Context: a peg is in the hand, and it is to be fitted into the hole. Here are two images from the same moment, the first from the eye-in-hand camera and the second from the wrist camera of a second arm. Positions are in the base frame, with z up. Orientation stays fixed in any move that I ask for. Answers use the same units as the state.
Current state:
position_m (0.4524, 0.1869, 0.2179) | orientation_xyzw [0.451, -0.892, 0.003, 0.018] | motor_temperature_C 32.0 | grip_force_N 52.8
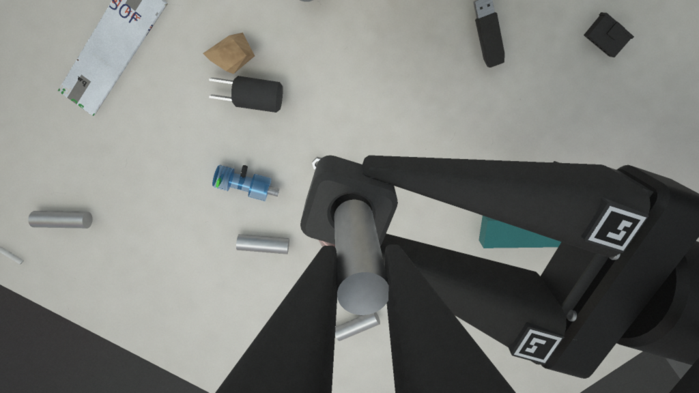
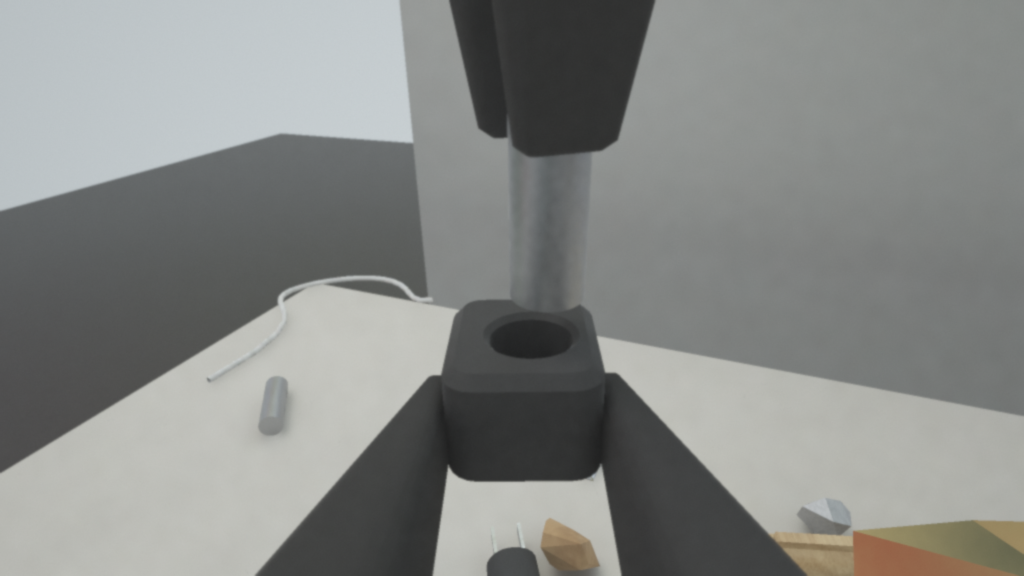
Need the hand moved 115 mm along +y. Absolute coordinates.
(0.4524, 0.3019, 0.2179)
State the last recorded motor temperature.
32.0 C
